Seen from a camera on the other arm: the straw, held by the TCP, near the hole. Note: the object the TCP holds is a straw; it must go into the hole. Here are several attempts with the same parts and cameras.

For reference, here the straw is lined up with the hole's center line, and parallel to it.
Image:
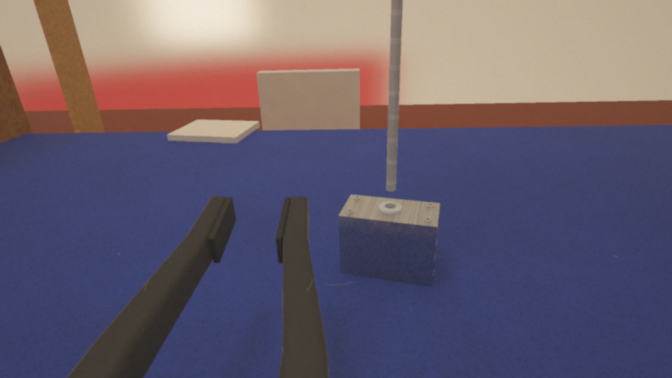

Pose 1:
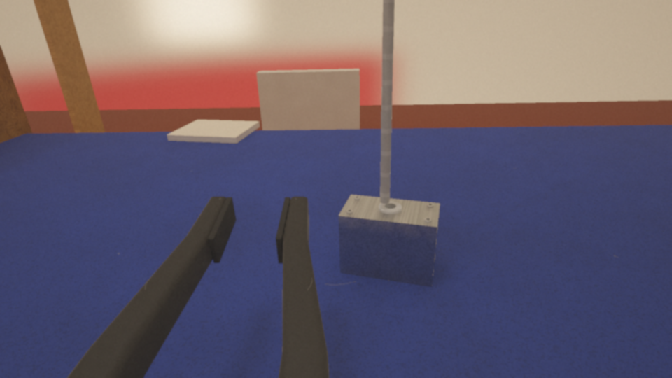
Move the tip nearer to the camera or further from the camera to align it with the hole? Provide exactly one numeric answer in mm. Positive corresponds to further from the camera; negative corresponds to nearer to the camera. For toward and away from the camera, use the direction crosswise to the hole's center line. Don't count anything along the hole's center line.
2
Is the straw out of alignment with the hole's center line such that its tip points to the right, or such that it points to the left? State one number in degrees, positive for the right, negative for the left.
0.3
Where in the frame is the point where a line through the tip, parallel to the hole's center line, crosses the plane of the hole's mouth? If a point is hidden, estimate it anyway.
(384, 207)

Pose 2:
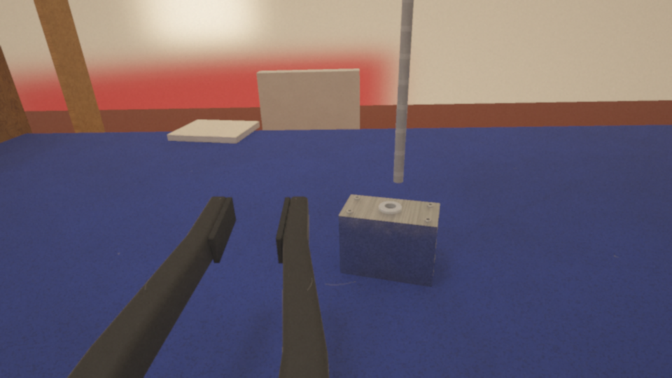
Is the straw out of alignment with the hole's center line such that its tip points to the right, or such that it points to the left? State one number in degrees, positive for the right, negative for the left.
-0.7
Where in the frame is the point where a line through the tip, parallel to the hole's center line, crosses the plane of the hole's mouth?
(397, 206)

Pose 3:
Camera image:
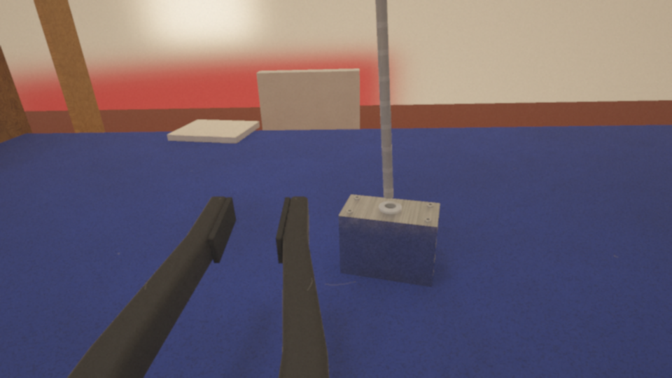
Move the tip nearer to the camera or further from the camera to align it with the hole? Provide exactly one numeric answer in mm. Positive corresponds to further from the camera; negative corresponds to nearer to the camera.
0
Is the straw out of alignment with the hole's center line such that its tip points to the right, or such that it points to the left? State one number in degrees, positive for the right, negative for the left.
3.4
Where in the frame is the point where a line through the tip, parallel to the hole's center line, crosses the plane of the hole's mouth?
(388, 205)

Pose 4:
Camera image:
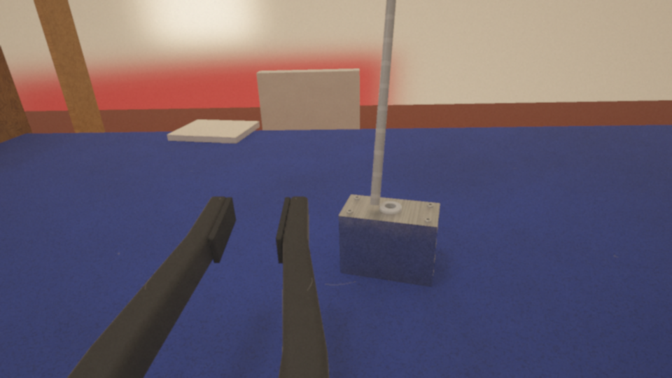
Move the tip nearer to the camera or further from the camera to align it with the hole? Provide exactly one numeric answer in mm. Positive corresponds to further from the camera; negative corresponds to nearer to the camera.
2
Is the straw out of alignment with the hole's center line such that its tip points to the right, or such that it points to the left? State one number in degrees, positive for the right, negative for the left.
-3.3
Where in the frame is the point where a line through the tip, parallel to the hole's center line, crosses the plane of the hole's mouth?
(374, 206)

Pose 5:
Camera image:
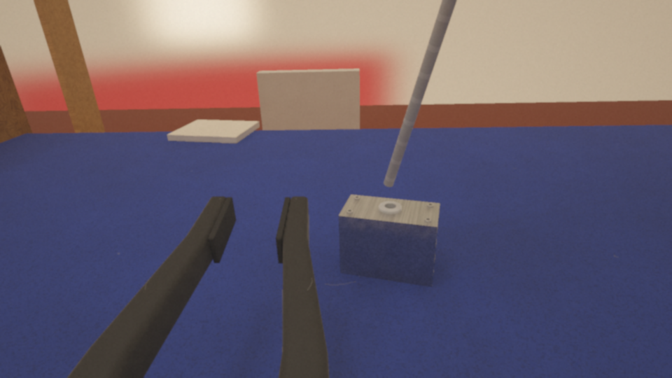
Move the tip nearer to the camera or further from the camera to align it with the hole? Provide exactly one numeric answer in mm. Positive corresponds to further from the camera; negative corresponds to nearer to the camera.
3
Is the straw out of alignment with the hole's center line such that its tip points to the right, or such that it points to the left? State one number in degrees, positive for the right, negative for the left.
-12.6
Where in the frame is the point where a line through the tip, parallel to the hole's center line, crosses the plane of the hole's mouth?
(387, 207)

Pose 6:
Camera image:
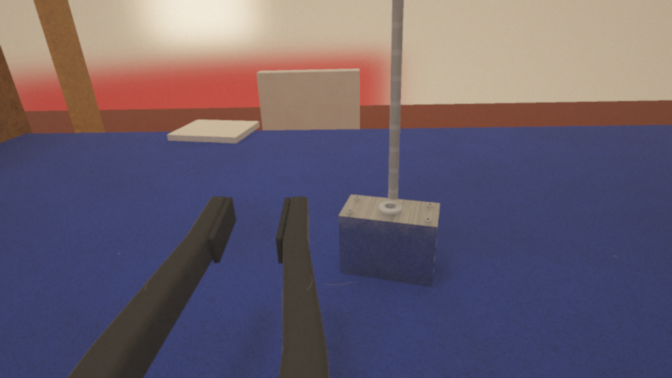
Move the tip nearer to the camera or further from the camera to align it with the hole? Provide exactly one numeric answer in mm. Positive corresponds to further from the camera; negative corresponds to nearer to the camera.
0
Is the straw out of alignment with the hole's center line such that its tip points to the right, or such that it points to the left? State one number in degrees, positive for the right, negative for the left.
0.5
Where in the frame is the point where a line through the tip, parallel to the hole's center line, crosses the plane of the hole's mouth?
(392, 205)

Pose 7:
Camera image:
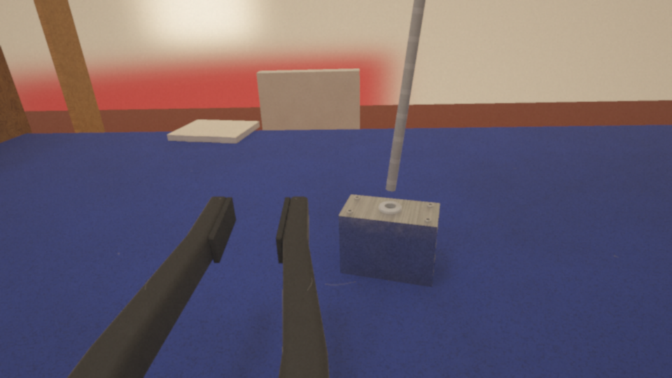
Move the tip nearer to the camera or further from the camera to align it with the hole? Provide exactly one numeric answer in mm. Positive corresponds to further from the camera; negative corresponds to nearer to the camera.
2
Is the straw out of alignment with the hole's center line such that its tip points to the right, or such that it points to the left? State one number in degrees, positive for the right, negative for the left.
-6.3
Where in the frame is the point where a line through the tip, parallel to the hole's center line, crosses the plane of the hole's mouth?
(390, 207)
